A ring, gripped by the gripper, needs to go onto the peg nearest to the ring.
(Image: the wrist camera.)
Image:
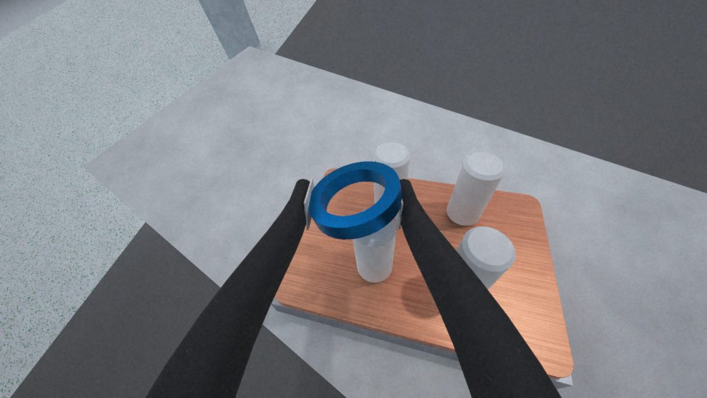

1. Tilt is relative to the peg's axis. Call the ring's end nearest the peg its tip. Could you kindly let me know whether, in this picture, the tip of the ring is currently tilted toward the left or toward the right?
The tip is tilted toward the right.
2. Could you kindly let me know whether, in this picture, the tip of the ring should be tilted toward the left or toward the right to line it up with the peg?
The tip should be tilted toward the left.
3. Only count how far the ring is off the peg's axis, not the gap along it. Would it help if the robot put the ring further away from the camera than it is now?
No
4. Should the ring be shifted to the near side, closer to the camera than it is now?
Yes
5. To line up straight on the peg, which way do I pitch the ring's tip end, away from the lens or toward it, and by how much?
Away from the lens, 10°
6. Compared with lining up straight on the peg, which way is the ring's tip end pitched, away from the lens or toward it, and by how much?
Toward the lens, 10°
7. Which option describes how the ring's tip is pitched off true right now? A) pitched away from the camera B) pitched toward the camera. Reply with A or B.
B
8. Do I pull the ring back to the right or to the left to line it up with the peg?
right
